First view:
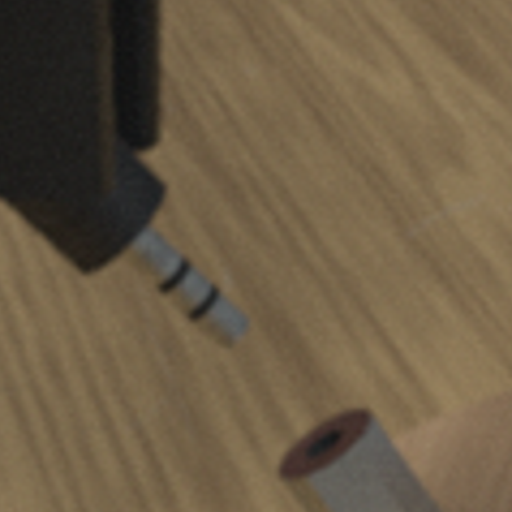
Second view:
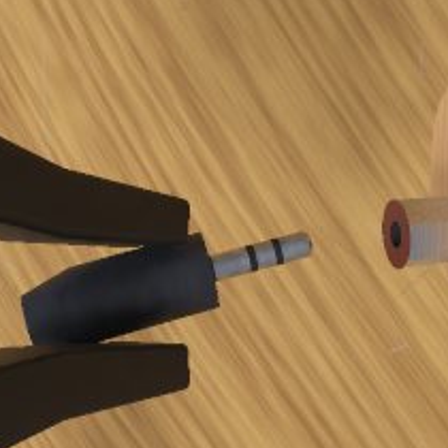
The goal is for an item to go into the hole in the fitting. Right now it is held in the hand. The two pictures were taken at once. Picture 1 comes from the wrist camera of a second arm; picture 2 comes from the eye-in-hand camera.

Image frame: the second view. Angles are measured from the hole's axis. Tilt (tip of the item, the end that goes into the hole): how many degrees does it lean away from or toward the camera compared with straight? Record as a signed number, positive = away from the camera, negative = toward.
-7°
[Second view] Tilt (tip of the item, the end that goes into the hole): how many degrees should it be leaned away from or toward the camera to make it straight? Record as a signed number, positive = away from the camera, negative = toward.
7°
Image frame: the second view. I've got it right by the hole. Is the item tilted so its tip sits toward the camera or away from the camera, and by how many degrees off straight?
Tip toward the camera, 7°
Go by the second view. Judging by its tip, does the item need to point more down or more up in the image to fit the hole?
down
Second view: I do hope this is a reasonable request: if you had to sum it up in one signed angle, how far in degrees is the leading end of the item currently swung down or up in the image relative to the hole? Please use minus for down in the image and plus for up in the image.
+9°
